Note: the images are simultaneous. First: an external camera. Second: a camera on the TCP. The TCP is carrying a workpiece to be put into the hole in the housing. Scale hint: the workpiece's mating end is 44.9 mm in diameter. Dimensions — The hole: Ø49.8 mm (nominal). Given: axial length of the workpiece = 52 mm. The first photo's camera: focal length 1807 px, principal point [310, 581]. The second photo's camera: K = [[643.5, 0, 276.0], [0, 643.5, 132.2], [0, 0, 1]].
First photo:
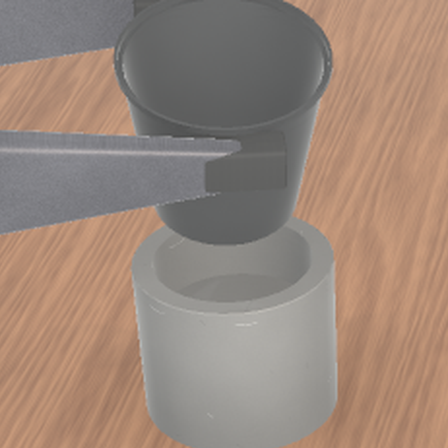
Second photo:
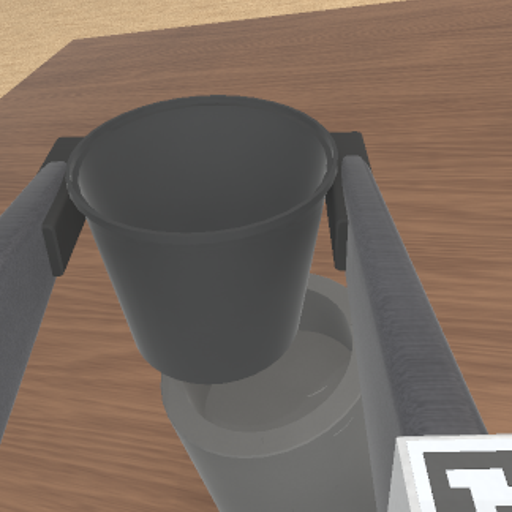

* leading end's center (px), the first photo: [224, 194]
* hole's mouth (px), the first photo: [232, 258]
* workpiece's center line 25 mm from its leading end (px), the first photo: [224, 130]
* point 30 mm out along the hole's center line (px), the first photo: [226, 171]
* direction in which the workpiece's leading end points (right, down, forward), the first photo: [-0.03, 0.58, 0.81]
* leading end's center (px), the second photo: [216, 316]
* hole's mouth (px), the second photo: [266, 351]
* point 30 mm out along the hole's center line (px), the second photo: [236, 275]
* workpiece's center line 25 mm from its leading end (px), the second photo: [211, 243]
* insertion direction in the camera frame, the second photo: [0.25, 0.83, 0.50]
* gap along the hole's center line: 17 mm
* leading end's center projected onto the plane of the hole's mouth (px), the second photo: [234, 358]
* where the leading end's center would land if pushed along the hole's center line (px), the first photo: [228, 243]
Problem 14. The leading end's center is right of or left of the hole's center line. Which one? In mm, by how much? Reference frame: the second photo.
9 mm left
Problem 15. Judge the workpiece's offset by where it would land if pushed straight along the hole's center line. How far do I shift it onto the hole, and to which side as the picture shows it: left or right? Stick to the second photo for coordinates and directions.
9 mm to the right
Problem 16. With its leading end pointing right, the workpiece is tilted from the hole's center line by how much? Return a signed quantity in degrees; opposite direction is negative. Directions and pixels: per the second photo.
-13.5
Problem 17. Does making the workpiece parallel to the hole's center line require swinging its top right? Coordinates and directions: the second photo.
no
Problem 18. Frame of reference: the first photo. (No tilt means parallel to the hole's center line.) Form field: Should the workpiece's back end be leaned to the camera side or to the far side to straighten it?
The back end should be leaned 13.5° to the far side.
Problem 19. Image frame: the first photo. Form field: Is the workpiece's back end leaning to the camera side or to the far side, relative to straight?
The back end leans 13.5° to the camera side.
